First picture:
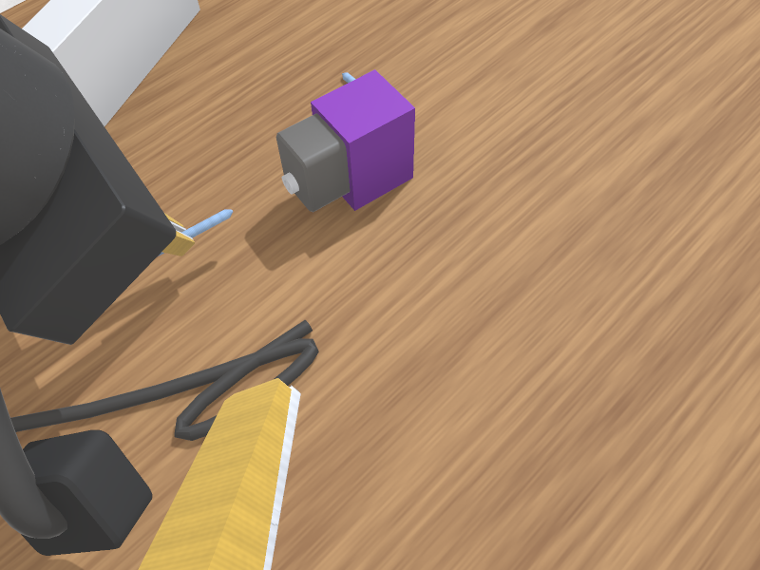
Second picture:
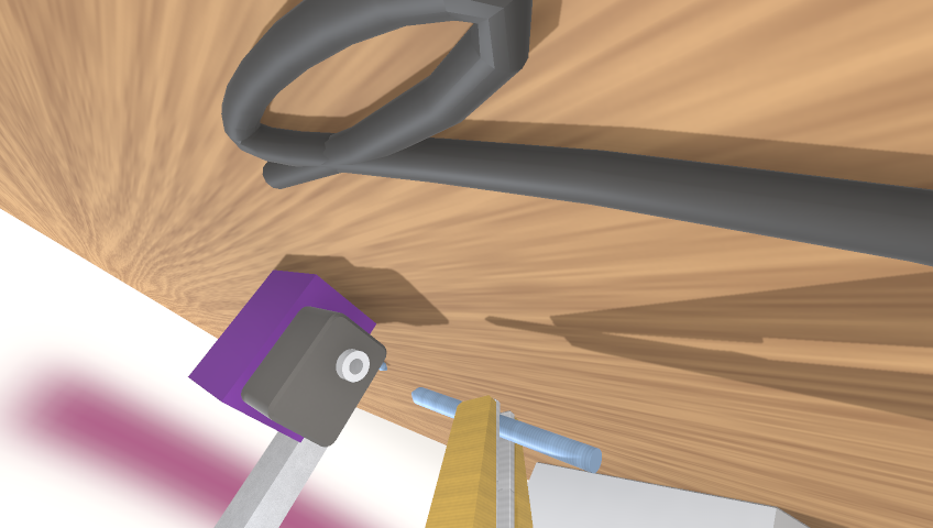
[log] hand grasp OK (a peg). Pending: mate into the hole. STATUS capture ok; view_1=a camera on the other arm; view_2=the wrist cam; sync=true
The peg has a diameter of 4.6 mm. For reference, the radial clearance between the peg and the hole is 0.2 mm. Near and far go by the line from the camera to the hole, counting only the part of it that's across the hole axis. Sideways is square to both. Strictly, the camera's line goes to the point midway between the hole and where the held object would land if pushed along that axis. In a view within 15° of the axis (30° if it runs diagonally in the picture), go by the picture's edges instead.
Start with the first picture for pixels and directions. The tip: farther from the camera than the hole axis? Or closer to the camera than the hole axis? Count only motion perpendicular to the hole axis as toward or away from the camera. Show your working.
The first picture: tip at x=232, y=210, hole at x=287, y=185
The second picture: tip at x=413, y=393, hole at x=356, y=366
Let g be the gap along the axis, d the offset away from the first picture's camera, and s the offset downward in the first picture
s ≈ -1.5 mm
In the first picture it looks 28.5 mm out along the axis: 0.97 g + 0.25 d = 28.5
In the second picture it looks 1.6 mm across the axis (down is positive): -0.62 d - 0.78 s = 1.6
Solving: g = 29.6 mm, d = -0.7 mm
Answer: closer

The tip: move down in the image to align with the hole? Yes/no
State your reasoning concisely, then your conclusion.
Tip at x=232, y=210, hole at x=287, y=185
Gap along the axis ≈ 29.6 mm
Pushed straight in, it lands at x=285, y=182
Its miss has a component of 3.2 px up in the image
Scale that way ≈ 2.09 px/mm
Offset = 3.2 / 2.09 = 1.5 mm
Answer: yes

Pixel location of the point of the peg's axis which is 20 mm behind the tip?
x=194, y=230

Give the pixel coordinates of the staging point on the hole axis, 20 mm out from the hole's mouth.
x=251, y=204

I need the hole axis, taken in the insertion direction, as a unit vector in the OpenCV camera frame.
[0.82, -0.50, 0.29]

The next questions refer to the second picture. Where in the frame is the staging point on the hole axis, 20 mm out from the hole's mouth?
x=393, y=379

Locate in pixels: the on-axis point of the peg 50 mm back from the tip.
x=570, y=451

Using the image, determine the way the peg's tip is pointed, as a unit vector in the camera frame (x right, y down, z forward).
[-0.71, -0.03, 0.70]

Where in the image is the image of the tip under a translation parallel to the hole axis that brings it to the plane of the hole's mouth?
x=355, y=371

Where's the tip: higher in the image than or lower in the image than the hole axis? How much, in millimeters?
lower, 1.6 mm
